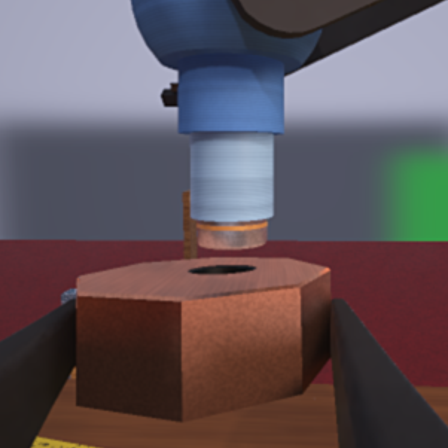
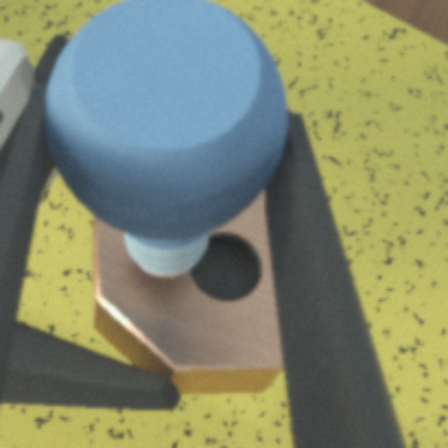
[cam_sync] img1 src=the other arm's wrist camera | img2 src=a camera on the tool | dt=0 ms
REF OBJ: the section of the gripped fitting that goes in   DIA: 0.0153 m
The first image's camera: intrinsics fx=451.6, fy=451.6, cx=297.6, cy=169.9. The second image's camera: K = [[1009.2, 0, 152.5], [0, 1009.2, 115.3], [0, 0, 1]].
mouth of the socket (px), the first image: (222, 269)
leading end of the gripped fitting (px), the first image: (232, 242)
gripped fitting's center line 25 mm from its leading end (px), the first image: (232, 129)
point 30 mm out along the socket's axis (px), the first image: (221, 149)
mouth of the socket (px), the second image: (225, 266)
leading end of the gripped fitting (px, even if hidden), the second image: (166, 245)
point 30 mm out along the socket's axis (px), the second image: (248, 210)
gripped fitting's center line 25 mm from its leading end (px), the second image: (166, 194)
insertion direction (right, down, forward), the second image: [-0.09, 0.50, 0.86]
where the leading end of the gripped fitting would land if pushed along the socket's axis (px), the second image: (163, 258)
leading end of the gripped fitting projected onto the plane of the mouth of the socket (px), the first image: (233, 277)

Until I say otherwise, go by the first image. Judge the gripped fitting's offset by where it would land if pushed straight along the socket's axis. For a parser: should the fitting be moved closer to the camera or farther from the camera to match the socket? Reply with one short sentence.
It should be moved farther from the camera.

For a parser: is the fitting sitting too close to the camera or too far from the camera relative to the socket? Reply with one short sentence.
It is too close to the camera.

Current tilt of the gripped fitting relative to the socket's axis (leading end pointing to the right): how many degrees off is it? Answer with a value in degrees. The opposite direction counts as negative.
0

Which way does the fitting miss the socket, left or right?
right

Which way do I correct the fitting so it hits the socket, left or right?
left

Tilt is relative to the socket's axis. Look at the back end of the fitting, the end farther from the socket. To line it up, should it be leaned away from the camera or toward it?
Away

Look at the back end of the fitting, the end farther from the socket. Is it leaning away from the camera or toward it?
Toward it
